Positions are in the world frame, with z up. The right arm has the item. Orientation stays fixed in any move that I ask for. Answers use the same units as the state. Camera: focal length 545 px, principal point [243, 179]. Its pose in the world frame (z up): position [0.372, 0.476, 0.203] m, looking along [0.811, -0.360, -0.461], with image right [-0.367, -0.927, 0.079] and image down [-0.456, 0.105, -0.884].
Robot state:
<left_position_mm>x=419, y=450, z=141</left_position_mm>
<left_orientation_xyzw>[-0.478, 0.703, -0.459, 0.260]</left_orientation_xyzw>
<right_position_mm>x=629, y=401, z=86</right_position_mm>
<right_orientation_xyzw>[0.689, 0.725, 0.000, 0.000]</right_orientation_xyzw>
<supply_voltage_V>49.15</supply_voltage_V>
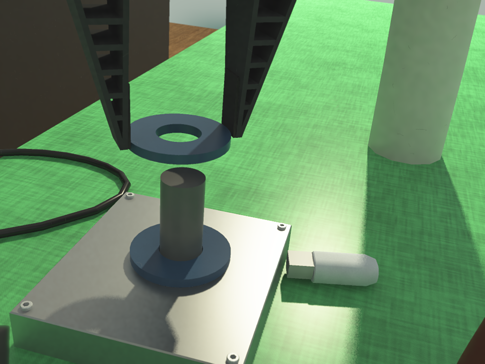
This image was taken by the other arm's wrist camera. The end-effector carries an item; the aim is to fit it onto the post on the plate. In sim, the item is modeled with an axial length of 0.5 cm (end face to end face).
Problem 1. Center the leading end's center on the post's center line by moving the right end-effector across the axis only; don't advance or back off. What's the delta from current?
x=-18, y=2, z=0
